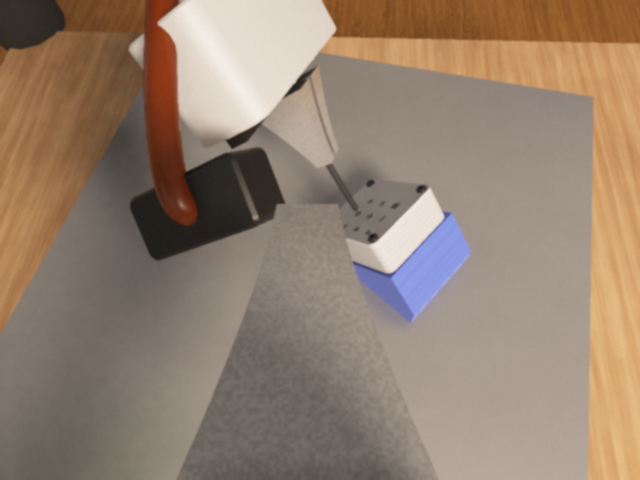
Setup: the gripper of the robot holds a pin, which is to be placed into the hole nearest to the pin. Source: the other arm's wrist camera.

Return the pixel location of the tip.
[357, 210]

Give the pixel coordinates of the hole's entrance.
[357, 213]

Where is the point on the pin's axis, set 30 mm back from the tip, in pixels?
[336, 177]

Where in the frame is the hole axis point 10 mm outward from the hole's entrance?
[351, 202]

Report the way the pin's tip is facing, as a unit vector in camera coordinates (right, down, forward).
[0.51, 0.73, 0.46]

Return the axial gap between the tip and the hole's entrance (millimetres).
2 mm

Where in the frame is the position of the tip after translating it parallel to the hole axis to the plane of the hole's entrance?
[358, 213]

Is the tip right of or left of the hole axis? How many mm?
Right, 1 mm

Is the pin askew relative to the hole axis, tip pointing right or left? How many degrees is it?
0°

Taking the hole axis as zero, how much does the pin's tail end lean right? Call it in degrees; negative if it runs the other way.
0

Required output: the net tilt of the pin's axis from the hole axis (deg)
0°
